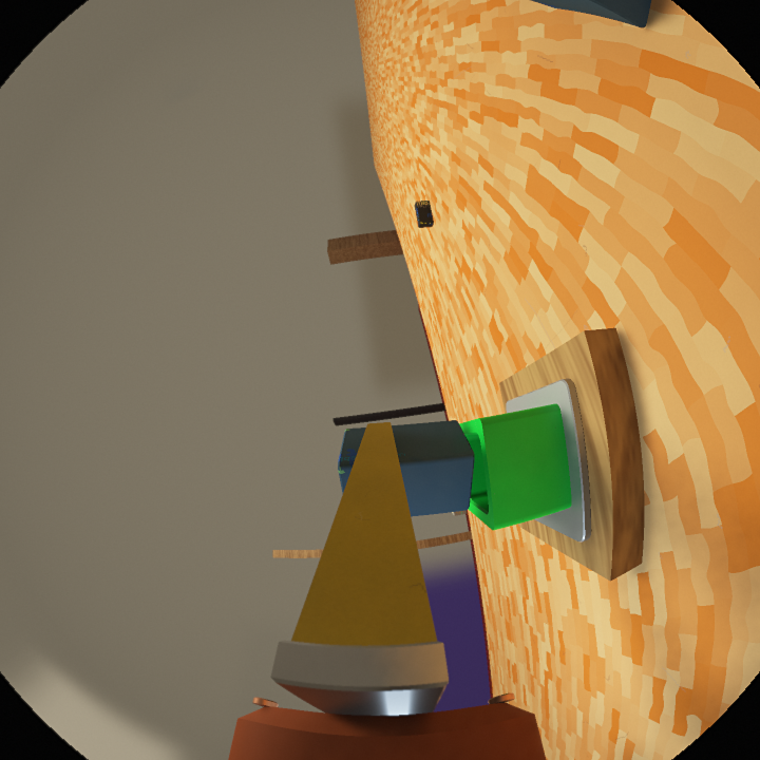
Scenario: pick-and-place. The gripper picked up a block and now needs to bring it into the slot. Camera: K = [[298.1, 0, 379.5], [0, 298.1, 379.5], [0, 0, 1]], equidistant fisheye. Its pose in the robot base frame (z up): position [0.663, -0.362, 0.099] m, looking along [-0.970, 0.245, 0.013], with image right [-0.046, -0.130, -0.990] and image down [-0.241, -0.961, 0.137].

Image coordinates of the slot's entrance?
(473, 471)

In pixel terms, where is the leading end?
(463, 463)

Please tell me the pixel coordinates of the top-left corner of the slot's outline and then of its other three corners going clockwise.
(460, 436), (478, 434), (488, 514), (468, 499)

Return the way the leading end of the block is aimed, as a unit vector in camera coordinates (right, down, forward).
[1.00, -0.08, -0.02]

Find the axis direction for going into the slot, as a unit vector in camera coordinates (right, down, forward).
[0.99, -0.14, -0.01]

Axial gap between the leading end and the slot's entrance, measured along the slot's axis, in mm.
4.6 mm

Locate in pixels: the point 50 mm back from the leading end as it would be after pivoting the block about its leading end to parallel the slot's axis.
(358, 479)

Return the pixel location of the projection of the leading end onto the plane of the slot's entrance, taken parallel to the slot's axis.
(472, 462)

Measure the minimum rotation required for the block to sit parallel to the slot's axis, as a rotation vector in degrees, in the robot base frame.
[3, 0, 0]

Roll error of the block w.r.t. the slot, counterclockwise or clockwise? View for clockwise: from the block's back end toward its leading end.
clockwise

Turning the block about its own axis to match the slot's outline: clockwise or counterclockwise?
counterclockwise

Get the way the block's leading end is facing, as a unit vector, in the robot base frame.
[0.00, -0.06, -1.00]

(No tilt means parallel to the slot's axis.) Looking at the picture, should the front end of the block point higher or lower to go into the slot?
higher

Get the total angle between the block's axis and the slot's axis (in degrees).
3°
